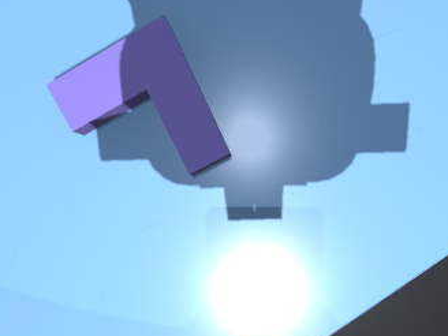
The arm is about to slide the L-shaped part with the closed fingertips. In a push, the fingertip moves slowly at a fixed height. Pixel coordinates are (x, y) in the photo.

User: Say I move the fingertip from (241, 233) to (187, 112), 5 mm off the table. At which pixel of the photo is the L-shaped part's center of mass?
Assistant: (149, 97)

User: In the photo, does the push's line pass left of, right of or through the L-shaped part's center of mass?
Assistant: Right of it

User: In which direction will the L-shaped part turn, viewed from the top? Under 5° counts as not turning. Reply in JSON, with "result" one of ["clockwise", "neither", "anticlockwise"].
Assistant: {"result": "anticlockwise"}
